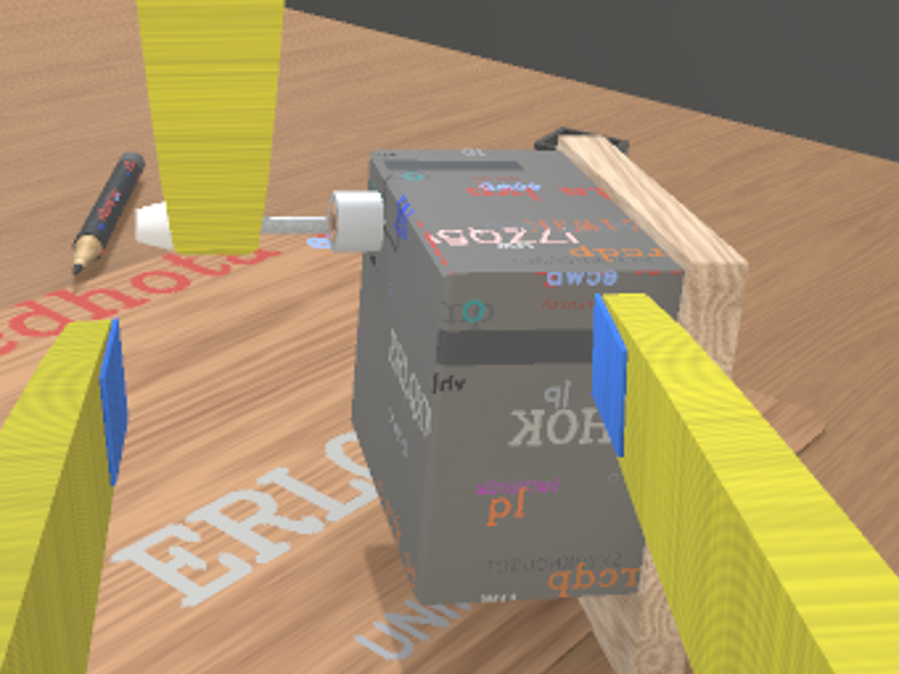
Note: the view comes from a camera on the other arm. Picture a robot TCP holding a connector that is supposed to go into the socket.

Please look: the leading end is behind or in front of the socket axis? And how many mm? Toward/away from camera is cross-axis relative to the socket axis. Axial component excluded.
Hard to tell from this view: somewhere between 13.0 mm in front and 2.0 mm behind. A closer look or another angle would help.

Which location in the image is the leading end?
[328, 224]

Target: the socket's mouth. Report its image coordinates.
[333, 222]

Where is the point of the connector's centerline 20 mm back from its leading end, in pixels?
[242, 225]

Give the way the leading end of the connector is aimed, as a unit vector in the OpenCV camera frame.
[0.98, 0.01, 0.19]

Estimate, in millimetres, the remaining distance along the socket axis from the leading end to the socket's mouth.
1.4 mm

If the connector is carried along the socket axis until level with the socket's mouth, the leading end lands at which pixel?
[334, 224]

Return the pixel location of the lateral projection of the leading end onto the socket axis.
[327, 222]

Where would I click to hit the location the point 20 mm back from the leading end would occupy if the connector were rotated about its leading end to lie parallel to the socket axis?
[242, 225]
